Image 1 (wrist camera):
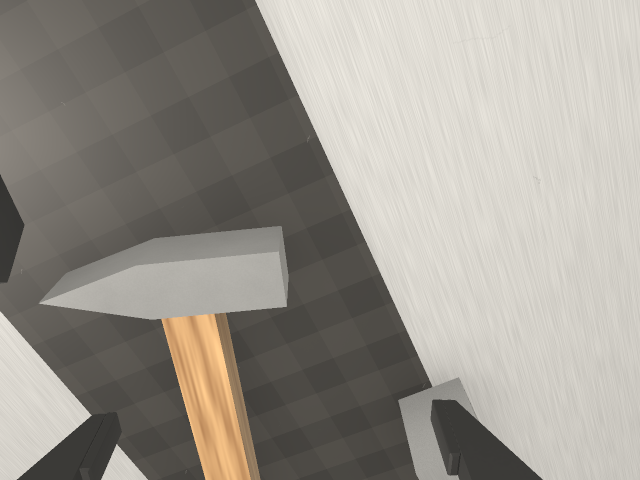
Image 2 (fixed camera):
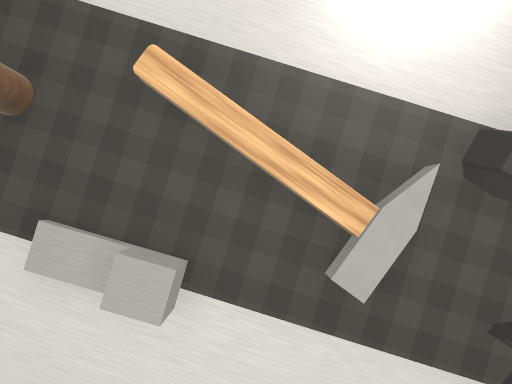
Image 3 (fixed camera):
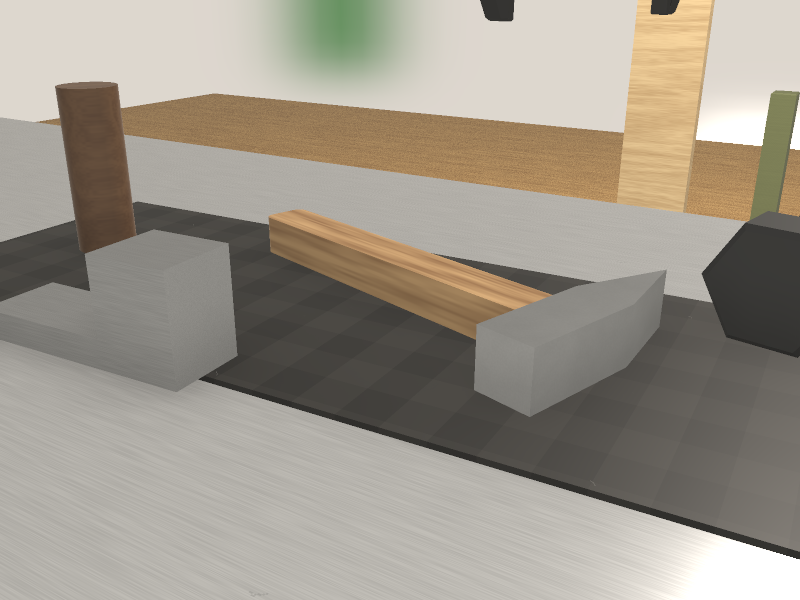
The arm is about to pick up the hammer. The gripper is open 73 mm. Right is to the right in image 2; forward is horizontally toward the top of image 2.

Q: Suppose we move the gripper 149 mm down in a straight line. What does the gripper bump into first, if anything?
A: Nothing
